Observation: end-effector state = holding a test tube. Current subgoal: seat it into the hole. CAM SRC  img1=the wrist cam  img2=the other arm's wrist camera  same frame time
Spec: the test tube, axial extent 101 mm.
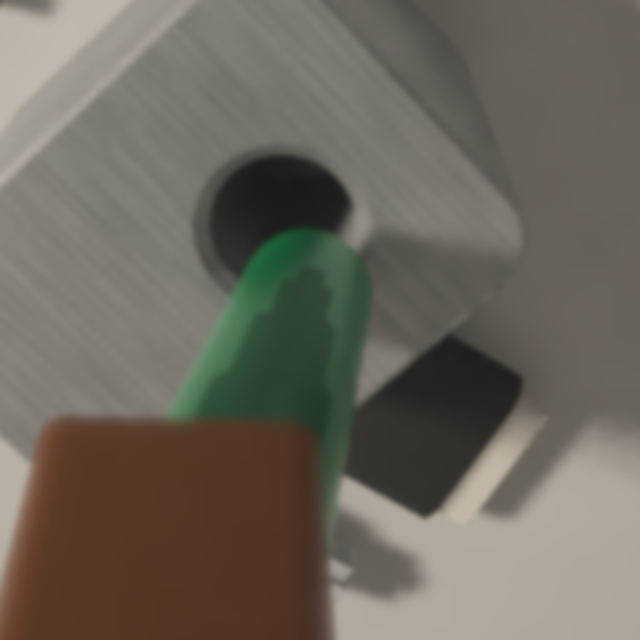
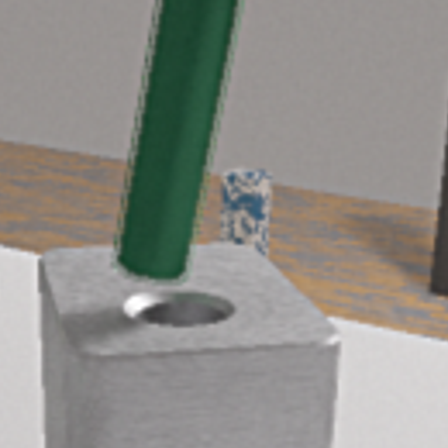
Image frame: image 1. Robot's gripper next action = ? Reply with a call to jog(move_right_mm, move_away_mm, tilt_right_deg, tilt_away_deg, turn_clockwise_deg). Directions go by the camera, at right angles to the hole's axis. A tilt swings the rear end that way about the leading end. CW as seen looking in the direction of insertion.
jog(-3.5, -4.8, 5, 8, 0)
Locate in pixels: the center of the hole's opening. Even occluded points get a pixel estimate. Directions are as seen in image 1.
(282, 230)
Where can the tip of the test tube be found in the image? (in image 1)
(308, 291)
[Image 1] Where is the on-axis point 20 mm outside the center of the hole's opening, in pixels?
(277, 296)
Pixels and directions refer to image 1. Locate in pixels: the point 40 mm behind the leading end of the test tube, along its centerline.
(269, 403)
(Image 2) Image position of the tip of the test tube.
(149, 273)
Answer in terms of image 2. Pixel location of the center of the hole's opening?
(180, 307)
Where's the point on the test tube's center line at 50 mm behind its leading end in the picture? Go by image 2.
(199, 6)
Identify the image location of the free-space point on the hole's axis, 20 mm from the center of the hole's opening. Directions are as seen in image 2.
(182, 207)
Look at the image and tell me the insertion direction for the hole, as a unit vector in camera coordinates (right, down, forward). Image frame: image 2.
[-0.06, 0.93, 0.35]
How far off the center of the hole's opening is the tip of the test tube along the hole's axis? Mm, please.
6.9 mm
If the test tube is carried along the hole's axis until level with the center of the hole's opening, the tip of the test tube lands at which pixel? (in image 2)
(149, 307)
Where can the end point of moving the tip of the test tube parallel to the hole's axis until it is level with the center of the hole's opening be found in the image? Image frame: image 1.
(309, 269)
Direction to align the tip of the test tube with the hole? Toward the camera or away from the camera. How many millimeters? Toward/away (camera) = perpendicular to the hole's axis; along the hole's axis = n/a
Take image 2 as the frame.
away, 0.1 mm
